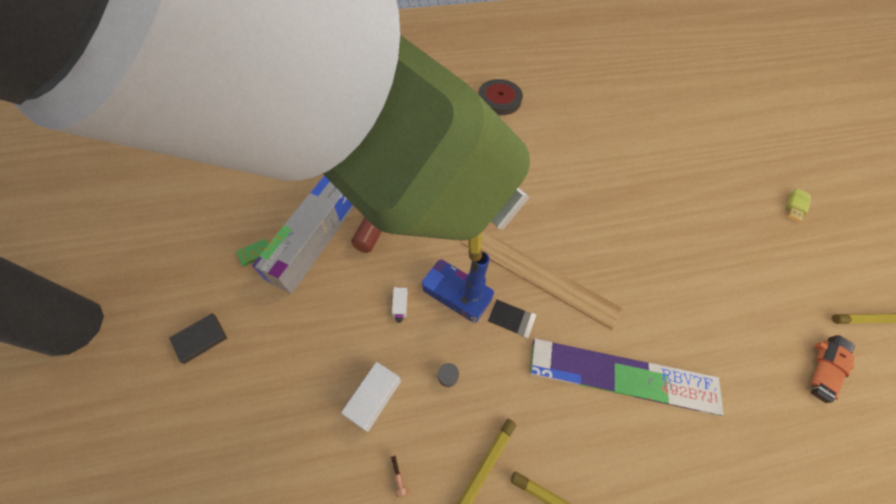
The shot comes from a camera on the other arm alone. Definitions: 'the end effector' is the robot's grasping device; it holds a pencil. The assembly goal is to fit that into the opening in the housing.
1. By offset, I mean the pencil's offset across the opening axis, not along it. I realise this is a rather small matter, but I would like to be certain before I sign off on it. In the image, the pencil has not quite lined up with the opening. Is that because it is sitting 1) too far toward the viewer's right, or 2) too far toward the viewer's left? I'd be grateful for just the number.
2

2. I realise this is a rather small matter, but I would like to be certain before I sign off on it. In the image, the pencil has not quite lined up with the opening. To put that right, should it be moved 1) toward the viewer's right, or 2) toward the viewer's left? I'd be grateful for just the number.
1

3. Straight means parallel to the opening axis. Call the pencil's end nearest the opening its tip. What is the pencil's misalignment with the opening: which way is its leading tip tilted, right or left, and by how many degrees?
Right, 6 degrees

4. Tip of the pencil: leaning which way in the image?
Right

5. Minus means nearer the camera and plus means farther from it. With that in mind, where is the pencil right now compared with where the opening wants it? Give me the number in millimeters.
-6 mm

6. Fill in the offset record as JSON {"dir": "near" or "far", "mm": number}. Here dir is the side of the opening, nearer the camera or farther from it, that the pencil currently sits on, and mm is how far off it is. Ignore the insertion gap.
{"dir": "near", "mm": 6}
